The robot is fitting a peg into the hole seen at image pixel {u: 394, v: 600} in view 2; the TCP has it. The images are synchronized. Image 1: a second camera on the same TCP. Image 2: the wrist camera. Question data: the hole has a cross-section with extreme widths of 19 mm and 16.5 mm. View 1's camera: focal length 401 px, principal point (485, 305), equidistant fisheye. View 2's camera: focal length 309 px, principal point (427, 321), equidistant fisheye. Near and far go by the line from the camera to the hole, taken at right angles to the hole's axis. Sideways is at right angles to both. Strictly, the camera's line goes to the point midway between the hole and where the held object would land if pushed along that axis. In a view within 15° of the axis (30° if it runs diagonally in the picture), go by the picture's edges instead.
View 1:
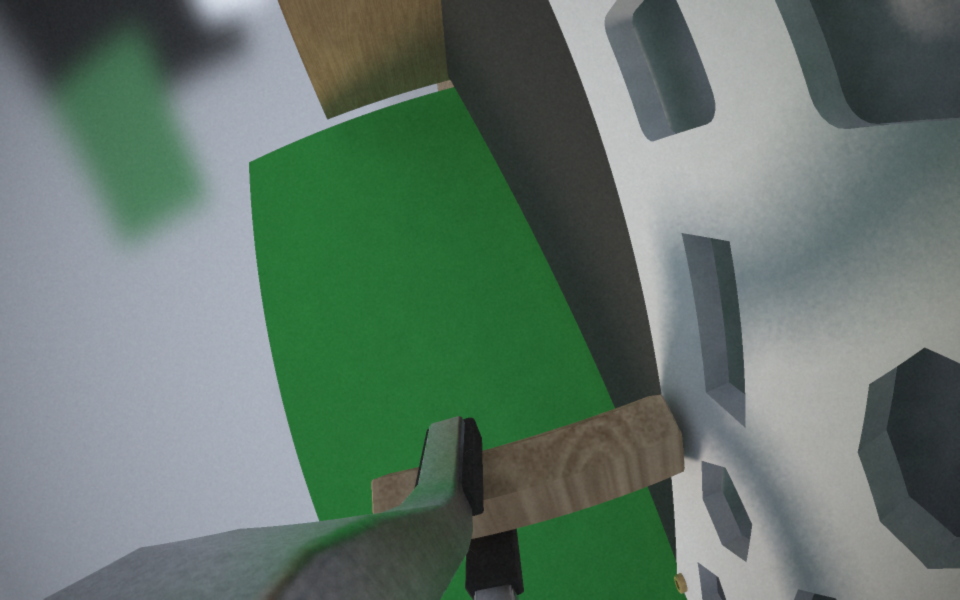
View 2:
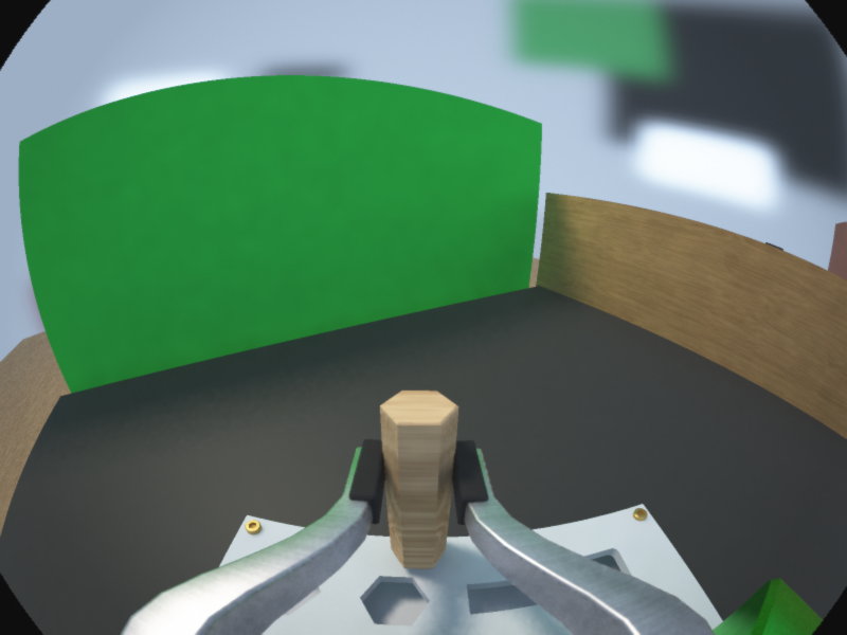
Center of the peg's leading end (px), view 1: (667, 431)
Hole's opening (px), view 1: (724, 510)
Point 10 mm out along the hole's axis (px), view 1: (667, 536)
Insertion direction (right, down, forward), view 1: [0.95, -0.31, -0.05]
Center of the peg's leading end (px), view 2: (418, 550)
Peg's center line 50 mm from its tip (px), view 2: (419, 417)
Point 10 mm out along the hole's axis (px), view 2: (392, 585)
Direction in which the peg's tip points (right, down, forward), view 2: [-0.02, 0.97, 0.24]
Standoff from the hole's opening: 0.22 cm
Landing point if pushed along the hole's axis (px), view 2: (418, 554)
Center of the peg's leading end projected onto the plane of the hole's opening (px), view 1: (678, 426)
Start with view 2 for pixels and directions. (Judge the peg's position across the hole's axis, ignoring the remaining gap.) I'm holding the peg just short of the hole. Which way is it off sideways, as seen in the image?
Right.
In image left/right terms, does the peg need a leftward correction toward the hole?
Yes
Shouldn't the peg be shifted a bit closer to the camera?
Yes
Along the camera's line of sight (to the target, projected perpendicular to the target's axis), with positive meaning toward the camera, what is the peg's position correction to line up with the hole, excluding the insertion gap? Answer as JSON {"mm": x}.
{"mm": 16.5}
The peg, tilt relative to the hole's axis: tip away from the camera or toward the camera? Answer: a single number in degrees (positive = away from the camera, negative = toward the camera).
-0.4
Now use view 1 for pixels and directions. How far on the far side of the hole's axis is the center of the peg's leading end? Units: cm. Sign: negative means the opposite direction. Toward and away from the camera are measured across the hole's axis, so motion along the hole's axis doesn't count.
+0.72
